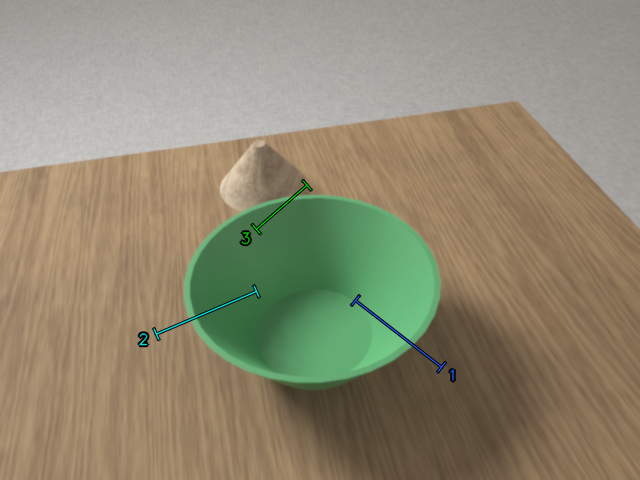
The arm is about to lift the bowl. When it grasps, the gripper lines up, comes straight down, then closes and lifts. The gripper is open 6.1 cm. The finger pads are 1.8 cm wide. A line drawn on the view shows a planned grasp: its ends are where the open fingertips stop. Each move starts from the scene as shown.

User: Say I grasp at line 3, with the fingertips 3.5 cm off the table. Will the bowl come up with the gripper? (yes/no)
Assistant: no

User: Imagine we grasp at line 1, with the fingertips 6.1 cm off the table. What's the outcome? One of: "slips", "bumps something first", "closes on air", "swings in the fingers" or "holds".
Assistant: closes on air

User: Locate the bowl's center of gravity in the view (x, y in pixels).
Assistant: (313, 310)
